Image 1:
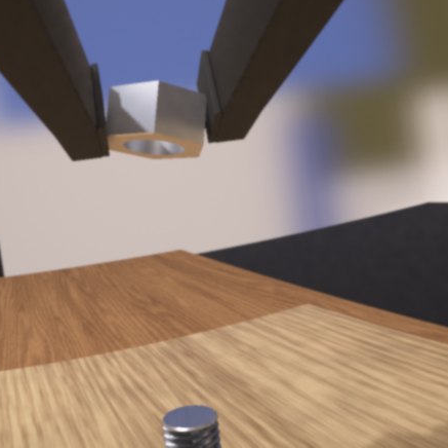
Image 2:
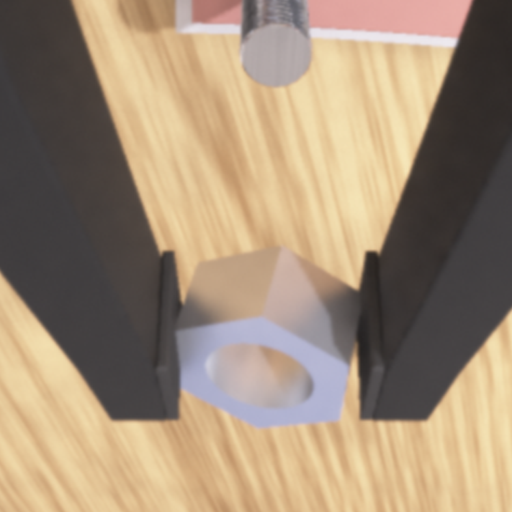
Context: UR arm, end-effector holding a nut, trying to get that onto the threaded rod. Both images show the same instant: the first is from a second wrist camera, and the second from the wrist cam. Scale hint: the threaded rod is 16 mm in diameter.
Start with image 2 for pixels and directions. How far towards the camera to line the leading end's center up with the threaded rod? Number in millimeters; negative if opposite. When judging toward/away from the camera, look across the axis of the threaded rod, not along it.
6
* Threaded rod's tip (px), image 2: (276, 57)
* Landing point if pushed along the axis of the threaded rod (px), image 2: (274, 80)
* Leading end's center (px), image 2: (278, 306)
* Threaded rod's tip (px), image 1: (189, 416)
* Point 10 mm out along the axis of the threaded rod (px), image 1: (185, 384)
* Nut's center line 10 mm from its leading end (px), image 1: (156, 112)
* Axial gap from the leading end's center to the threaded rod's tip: 75 mm

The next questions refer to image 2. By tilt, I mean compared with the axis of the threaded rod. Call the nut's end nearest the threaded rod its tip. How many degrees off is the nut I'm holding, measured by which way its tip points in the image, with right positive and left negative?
13.0°

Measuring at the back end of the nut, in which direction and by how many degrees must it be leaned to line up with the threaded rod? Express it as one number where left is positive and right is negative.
-13.0°
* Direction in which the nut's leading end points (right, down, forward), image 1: [-0.08, 0.96, -0.25]
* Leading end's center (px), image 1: (153, 147)
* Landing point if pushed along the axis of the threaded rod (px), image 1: (187, 407)
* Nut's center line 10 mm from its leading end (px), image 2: (264, 357)

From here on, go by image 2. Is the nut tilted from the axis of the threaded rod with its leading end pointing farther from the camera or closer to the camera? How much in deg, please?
Closer, 10.5 degrees

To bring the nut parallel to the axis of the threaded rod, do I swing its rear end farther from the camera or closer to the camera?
Closer

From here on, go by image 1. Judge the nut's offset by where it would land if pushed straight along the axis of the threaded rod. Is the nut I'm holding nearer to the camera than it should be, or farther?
It's farther than it should be.
